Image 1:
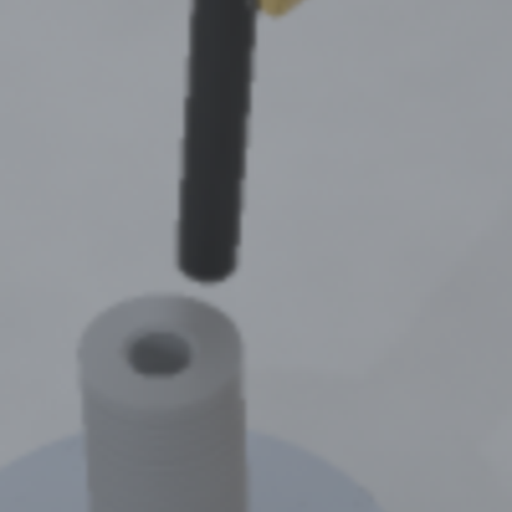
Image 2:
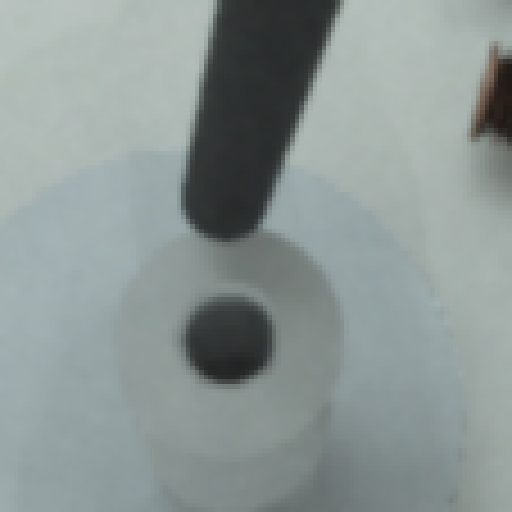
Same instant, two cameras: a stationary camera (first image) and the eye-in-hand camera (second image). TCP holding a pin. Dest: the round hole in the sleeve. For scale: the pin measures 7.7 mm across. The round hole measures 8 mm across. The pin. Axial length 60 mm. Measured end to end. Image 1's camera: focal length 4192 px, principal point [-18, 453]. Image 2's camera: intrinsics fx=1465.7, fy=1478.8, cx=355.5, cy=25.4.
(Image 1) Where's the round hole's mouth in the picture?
[160, 350]
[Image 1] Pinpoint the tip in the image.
[206, 261]
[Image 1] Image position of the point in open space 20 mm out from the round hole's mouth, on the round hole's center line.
[152, 229]
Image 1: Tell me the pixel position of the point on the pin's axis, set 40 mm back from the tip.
[223, 22]
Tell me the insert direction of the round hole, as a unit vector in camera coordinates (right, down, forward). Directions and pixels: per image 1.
[0.07, 0.70, 0.71]
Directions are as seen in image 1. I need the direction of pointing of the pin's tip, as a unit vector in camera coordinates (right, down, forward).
[-0.01, 0.65, 0.76]
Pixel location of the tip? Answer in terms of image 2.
[224, 198]
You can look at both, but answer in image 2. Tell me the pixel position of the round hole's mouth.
[229, 336]
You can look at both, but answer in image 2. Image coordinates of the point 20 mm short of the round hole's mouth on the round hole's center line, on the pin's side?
[225, 270]
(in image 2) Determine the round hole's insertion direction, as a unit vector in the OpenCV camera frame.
[-0.06, 0.43, 0.90]
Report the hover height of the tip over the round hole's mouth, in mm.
7 mm
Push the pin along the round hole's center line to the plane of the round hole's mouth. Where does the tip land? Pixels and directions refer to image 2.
[226, 224]
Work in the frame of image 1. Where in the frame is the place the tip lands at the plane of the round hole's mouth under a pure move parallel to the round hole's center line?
[208, 302]
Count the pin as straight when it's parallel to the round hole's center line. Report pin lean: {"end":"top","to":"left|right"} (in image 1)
{"end":"top","to":"right"}
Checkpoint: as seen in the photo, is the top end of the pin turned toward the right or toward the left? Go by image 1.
right
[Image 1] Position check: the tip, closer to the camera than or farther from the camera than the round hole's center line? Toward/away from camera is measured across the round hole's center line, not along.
farther
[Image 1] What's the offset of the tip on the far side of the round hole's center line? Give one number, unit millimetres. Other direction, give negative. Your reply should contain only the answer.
8
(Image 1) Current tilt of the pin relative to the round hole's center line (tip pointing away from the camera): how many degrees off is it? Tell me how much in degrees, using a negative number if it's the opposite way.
4
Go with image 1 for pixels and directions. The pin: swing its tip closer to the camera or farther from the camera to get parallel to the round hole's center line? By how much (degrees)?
closer, 4°
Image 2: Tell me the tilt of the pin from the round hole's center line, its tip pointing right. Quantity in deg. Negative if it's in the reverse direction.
-6
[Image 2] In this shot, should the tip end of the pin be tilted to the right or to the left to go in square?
It should be tilted to the right.
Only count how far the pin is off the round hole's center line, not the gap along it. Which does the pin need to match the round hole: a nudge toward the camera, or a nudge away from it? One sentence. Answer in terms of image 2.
It needs a nudge toward the camera.
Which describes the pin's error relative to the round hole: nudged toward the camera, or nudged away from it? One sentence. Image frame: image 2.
It's nudged away from the camera.
